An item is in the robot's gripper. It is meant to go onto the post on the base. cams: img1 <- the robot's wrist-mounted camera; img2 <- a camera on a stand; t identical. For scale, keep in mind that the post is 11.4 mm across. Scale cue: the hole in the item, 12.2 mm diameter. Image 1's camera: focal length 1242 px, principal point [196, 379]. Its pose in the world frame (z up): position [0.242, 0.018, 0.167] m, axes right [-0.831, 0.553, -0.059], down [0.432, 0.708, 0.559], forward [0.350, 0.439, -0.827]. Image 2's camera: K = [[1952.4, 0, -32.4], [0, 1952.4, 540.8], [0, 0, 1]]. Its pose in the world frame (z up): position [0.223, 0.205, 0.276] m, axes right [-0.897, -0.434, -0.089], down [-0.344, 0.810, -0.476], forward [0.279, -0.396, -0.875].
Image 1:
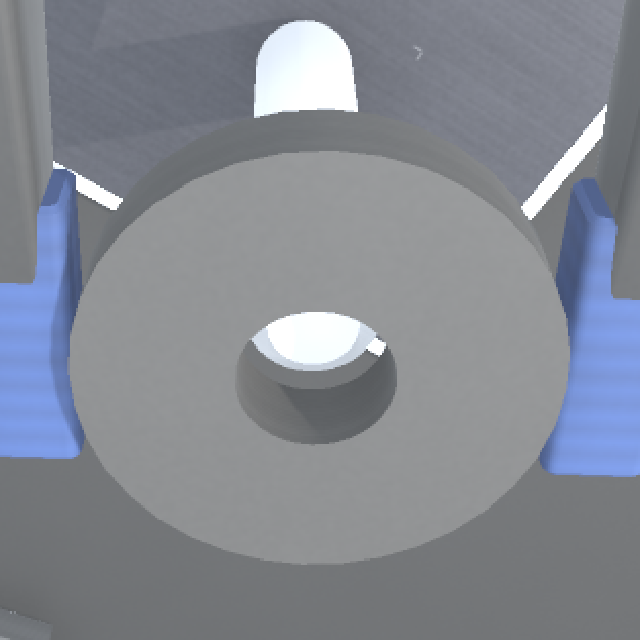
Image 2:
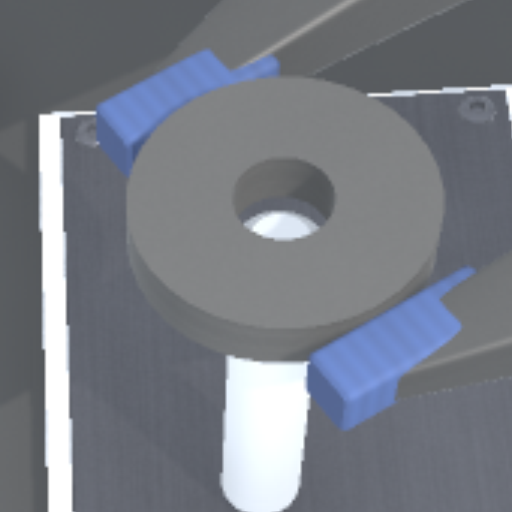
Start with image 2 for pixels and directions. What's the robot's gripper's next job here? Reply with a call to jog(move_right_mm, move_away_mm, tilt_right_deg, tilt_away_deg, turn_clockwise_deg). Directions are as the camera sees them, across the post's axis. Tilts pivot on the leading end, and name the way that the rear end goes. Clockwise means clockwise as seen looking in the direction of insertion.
jog(0.0, 0.0, 0, 0, 0)
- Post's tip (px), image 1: [313, 325]
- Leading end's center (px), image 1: [313, 327]
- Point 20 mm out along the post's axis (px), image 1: [318, 481]
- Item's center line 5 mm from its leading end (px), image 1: [314, 362]
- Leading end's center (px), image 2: [280, 236]
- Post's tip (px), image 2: [280, 237]
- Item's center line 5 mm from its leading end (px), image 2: [282, 211]
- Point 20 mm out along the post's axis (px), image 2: [289, 129]
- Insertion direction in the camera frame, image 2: [0.09, 0.48, 0.88]
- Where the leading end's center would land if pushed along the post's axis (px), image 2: [280, 238]
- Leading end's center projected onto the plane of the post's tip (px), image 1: [313, 325]
